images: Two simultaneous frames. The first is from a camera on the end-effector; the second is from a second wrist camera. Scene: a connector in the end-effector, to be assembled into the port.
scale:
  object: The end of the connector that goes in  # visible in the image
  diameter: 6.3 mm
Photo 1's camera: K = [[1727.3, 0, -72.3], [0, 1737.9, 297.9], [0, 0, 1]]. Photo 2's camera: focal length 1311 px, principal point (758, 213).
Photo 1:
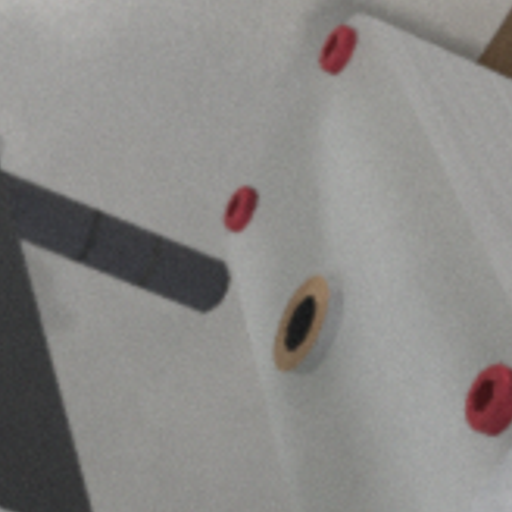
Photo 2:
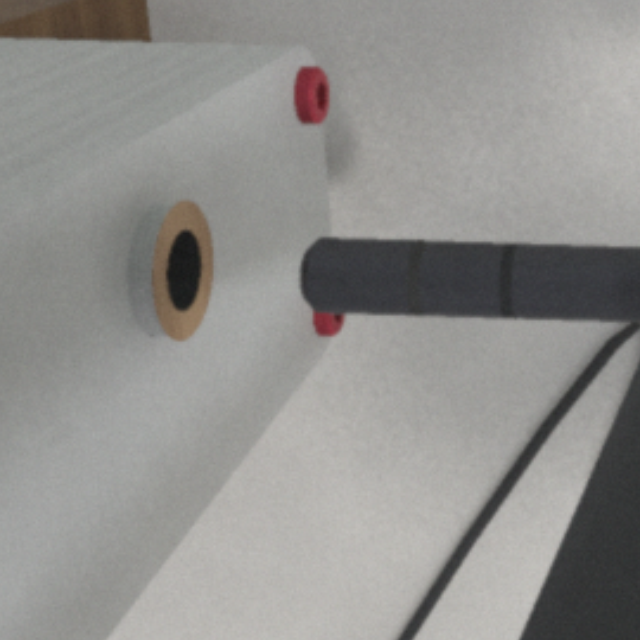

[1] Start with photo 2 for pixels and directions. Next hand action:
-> It's lined up and straight, so guide it straight in.
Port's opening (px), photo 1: (300, 323)
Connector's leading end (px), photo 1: (220, 290)
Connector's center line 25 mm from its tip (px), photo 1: (19, 208)
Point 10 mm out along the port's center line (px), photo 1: (223, 292)
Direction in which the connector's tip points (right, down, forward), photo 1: [0.91, 0.36, 0.20]
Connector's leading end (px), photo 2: (308, 274)
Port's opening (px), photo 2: (184, 270)
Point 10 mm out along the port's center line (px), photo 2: (304, 273)
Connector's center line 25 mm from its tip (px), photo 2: (608, 283)
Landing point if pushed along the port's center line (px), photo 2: (184, 271)
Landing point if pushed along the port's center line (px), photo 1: (301, 323)
